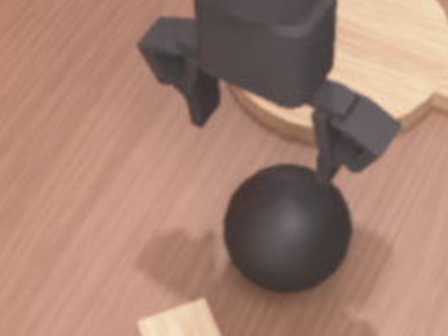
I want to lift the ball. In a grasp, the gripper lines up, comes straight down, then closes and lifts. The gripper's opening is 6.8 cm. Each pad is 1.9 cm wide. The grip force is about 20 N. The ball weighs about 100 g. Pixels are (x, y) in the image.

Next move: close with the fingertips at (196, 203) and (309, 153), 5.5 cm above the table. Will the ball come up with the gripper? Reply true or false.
false
